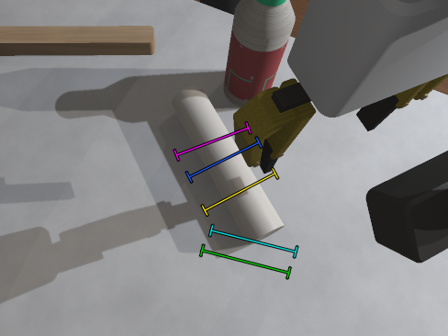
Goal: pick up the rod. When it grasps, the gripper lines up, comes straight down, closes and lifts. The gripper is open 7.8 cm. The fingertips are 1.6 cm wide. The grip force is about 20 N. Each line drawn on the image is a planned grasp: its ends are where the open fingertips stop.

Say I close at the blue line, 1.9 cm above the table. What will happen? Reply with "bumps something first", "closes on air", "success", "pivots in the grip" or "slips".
success
